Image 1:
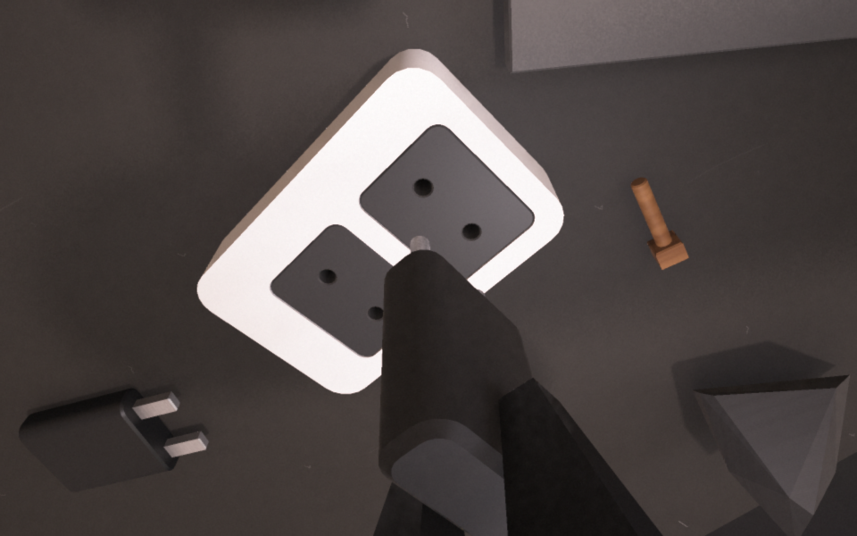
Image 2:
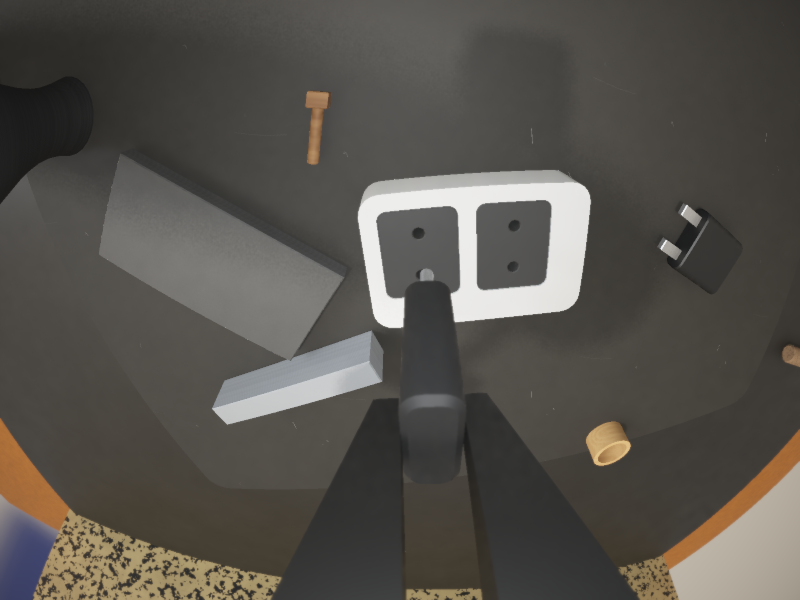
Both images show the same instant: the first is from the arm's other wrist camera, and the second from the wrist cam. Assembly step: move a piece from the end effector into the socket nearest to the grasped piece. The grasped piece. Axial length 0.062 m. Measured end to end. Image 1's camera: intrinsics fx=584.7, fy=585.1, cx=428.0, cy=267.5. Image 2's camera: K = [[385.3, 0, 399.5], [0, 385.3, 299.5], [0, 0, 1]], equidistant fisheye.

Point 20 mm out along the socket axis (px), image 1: (451, 247)
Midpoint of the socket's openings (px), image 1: (447, 210)
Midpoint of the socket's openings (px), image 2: (420, 255)
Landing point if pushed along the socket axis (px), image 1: (443, 208)
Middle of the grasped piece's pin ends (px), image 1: (448, 270)
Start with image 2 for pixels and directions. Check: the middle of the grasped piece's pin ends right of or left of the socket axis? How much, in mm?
Right, 0.2 mm
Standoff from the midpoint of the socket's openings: 31.5 mm
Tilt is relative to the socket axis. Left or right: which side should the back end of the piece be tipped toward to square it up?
Right
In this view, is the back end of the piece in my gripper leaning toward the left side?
Yes
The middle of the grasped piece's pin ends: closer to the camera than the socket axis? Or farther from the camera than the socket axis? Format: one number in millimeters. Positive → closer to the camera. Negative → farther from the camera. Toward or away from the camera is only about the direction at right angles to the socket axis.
-1.3
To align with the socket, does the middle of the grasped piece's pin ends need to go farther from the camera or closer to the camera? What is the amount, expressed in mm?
Closer, 1.3 mm
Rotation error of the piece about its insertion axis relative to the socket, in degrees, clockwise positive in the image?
+3
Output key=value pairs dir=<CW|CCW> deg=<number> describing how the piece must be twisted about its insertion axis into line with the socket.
dir=CCW deg=3
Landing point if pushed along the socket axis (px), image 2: (421, 257)
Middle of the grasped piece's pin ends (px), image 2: (427, 298)
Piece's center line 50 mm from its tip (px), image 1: (473, 437)
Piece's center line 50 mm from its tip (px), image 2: (431, 409)
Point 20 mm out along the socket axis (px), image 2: (423, 278)
